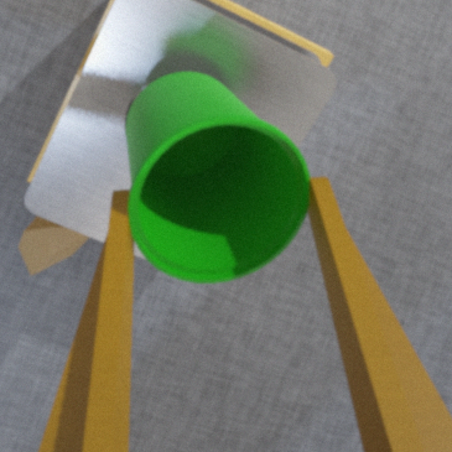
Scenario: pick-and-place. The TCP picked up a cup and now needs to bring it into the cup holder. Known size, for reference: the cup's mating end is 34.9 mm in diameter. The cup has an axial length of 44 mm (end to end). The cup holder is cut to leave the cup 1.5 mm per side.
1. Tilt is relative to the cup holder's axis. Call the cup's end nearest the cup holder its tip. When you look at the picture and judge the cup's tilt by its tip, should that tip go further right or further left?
The tip should go further right.

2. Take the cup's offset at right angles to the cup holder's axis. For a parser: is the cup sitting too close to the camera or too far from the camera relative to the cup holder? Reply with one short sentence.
It is too close to the camera.
